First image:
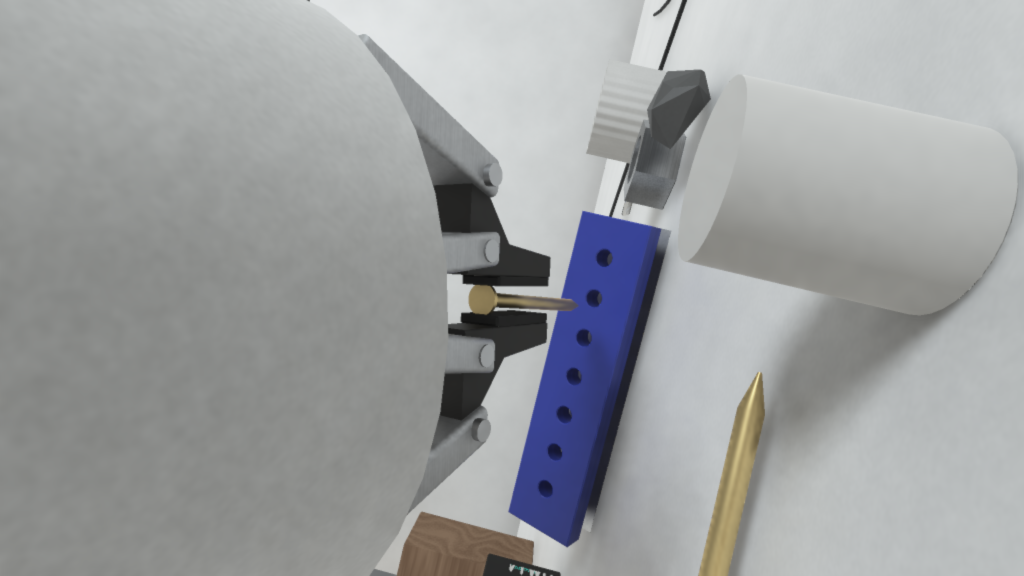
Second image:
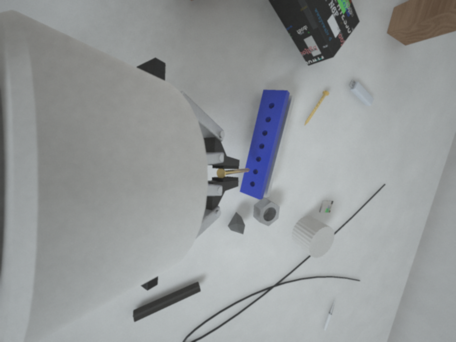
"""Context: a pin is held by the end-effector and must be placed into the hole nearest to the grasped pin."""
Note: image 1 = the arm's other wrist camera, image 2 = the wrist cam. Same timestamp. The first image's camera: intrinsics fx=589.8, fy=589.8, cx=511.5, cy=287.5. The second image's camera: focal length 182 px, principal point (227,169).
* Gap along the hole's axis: 10.3 mm
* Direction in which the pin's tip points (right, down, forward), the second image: [0.57, -0.06, 0.82]
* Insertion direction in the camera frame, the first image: [0.57, 0.02, 0.82]
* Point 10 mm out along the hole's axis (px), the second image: (250,171)

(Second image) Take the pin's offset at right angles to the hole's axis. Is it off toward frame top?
Yes

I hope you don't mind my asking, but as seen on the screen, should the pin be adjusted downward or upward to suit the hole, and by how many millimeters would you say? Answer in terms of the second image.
Downward, 2.0 mm
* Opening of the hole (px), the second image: (255,171)
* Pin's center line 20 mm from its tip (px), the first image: (540,303)
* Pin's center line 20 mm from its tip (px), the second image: (238,171)
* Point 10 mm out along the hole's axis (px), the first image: (577,298)
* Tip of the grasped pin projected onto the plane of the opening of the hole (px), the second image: (255,169)
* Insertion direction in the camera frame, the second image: [0.57, -0.02, 0.82]
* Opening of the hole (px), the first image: (593,298)
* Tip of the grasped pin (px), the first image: (577,305)

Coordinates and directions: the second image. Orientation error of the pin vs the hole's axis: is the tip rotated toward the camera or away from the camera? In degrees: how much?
0°
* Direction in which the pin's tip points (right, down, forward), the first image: [0.57, 0.06, 0.82]
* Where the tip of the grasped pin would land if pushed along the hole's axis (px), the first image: (594,305)
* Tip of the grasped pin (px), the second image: (250,169)

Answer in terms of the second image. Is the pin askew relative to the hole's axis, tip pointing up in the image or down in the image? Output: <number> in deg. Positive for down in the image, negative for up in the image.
-2

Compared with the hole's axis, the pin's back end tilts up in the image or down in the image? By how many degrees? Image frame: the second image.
2° down
